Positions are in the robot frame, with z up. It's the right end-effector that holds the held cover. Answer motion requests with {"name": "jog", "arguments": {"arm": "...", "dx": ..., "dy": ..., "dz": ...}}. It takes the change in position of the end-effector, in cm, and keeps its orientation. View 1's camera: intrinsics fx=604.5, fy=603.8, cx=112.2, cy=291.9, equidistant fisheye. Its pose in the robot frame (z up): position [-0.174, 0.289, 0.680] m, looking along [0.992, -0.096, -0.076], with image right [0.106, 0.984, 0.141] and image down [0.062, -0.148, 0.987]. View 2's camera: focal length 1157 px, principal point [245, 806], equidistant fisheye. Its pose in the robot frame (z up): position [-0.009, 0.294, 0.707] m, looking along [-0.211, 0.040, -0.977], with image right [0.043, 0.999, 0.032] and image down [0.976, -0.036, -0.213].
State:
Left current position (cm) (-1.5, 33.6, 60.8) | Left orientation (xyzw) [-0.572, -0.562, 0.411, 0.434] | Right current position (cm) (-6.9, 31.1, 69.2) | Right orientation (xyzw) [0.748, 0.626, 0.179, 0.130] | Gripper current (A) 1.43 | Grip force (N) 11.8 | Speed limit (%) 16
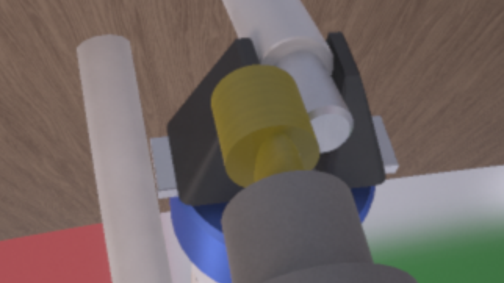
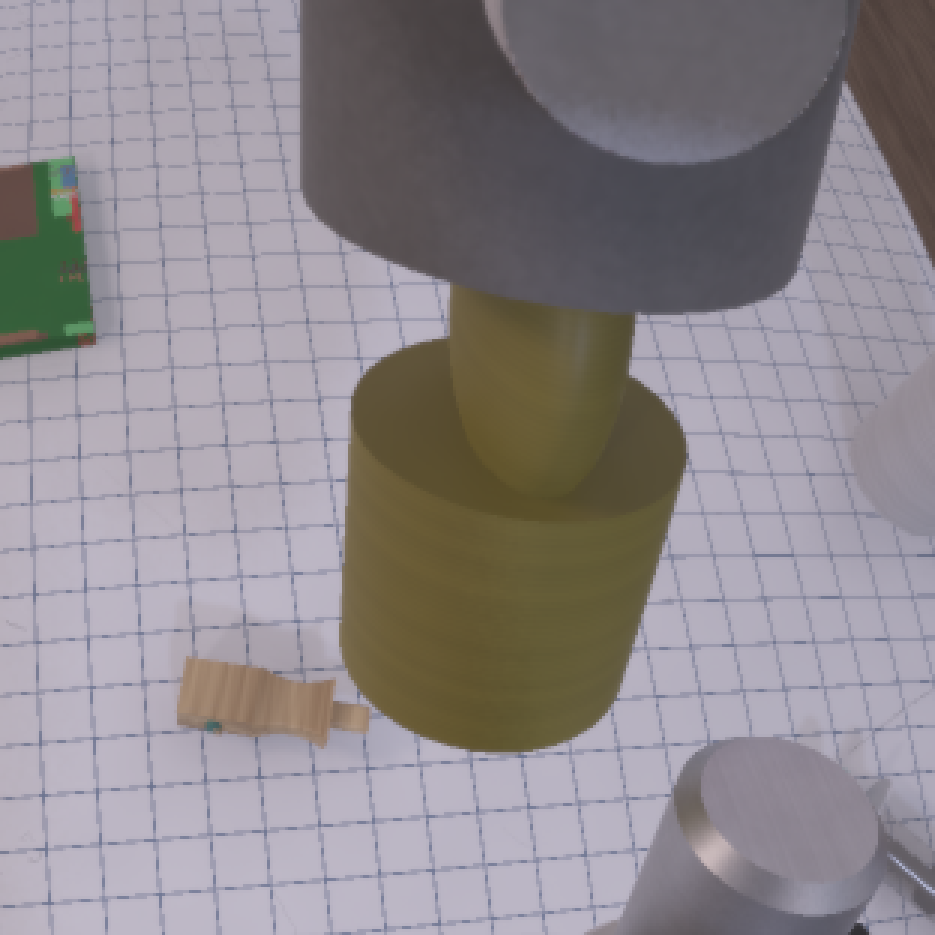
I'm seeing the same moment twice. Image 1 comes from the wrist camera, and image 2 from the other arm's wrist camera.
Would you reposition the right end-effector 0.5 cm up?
{"name": "jog", "arguments": {"arm": "right", "dx": 0.0, "dy": 0.0, "dz": 0.5}}

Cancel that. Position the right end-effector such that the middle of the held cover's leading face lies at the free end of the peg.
{"name": "jog", "arguments": {"arm": "right", "dx": 1.4, "dy": 2.0, "dz": 0.7}}
